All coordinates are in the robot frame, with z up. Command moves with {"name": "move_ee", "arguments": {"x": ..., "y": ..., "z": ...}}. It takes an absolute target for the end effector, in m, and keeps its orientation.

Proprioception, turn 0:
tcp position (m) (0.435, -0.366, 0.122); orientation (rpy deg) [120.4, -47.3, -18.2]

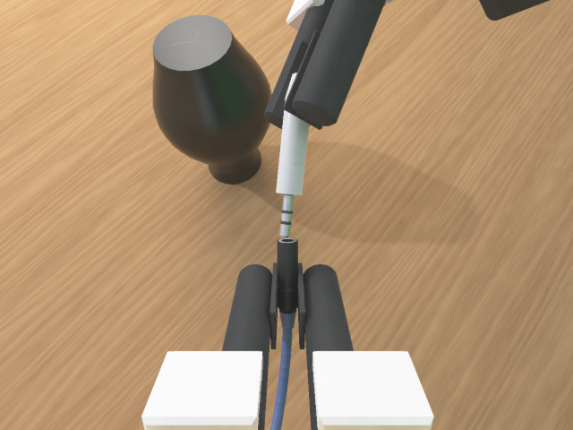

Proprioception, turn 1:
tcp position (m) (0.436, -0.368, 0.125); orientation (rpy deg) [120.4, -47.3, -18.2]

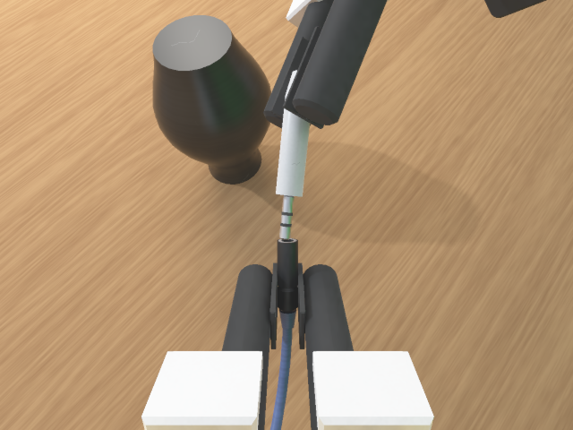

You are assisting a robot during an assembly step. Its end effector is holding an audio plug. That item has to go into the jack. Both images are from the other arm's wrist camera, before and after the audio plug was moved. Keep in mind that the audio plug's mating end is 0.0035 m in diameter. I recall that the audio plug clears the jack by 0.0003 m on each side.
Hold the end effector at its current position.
{"name": "move_ee", "arguments": {"x": 0.436, "y": -0.368, "z": 0.125}}

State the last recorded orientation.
[120.4, -47.3, -18.2]

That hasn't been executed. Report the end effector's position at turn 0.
(0.435, -0.366, 0.122)
